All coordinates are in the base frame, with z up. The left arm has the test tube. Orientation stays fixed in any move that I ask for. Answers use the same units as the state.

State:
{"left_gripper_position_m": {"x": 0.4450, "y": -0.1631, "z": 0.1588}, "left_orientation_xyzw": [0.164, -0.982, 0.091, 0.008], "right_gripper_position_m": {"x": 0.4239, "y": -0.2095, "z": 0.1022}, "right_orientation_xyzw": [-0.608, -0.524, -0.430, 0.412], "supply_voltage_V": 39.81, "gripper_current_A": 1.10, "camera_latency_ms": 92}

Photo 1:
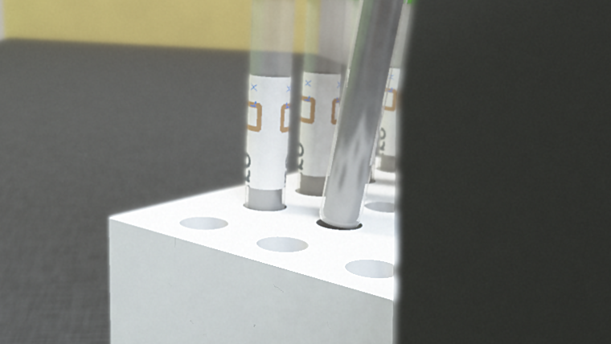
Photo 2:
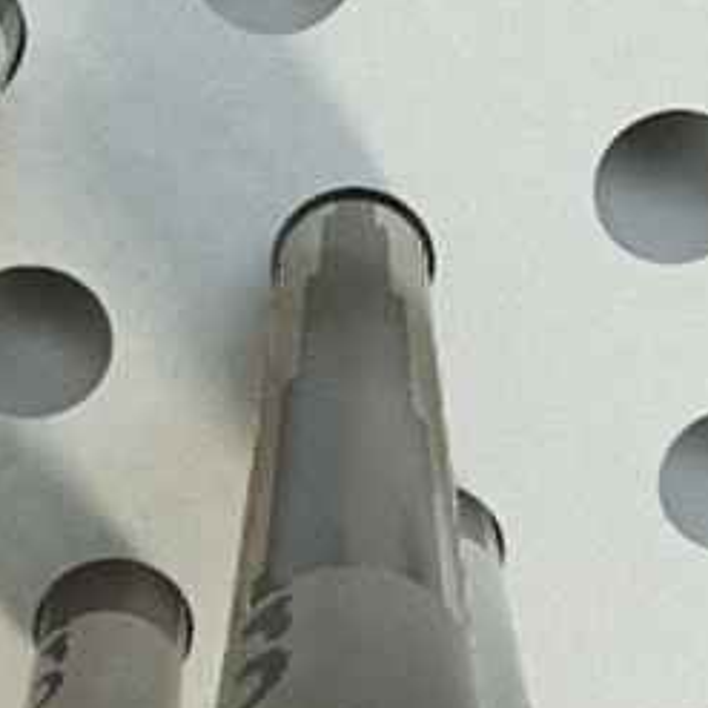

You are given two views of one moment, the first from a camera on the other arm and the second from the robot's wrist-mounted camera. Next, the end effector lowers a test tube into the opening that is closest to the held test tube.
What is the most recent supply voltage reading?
39.81 V

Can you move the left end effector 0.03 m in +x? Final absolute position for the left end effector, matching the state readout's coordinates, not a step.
{"x": 0.4750, "y": -0.1631, "z": 0.1588}

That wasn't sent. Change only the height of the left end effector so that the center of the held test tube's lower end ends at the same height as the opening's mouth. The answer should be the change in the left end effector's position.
{"x": 0.0000, "y": 0.0000, "z": -0.0007}
